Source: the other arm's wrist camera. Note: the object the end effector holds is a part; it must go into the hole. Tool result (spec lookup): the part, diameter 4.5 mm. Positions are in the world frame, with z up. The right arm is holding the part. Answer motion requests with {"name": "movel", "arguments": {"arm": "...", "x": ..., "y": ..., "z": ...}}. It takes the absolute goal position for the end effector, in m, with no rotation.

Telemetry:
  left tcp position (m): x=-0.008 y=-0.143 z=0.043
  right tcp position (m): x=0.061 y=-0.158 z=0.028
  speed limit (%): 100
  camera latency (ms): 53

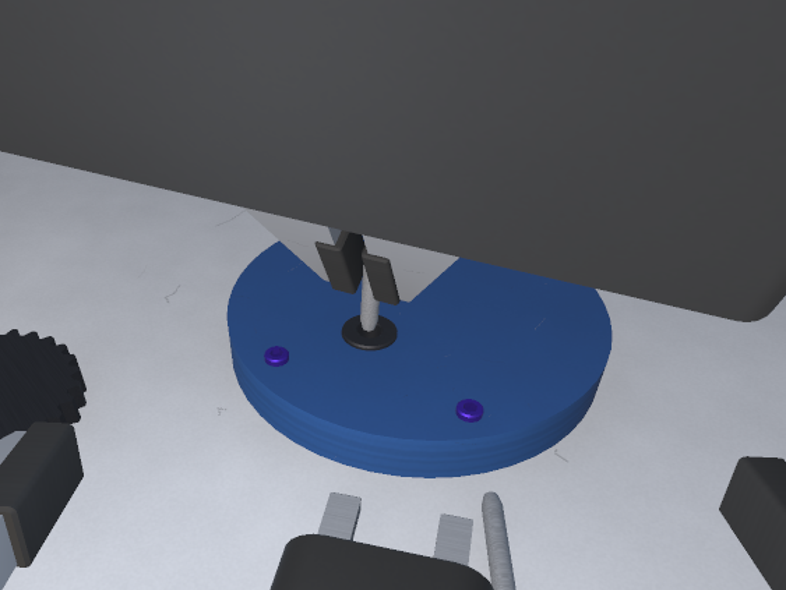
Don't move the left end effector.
{"name": "movel", "arguments": {"arm": "left", "x": -0.008, "y": -0.143, "z": 0.043}}

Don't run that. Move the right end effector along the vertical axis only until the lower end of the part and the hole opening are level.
{"name": "movel", "arguments": {"arm": "right", "x": 0.061, "y": -0.158, "z": 0.028}}

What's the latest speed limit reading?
100%
